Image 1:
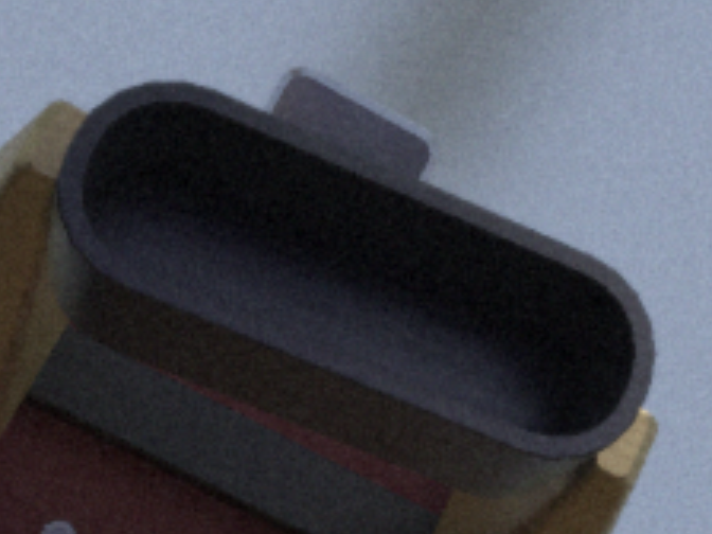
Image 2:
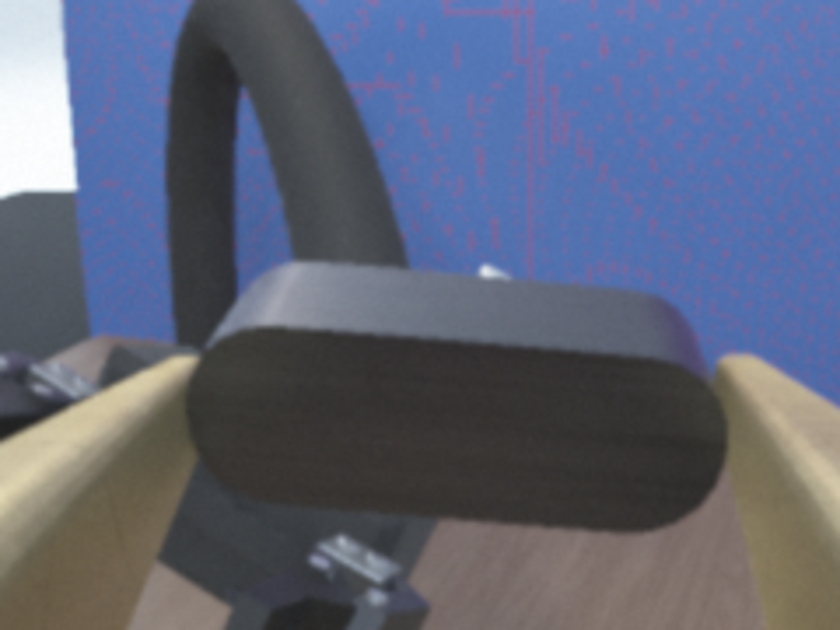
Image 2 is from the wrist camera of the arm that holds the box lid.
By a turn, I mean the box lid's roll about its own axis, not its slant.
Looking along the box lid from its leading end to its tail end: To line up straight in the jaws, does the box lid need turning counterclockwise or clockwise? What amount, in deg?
5° clockwise
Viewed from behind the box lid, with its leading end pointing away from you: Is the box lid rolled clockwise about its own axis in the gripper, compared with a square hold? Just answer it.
Yes
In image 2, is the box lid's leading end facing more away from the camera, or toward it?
Away
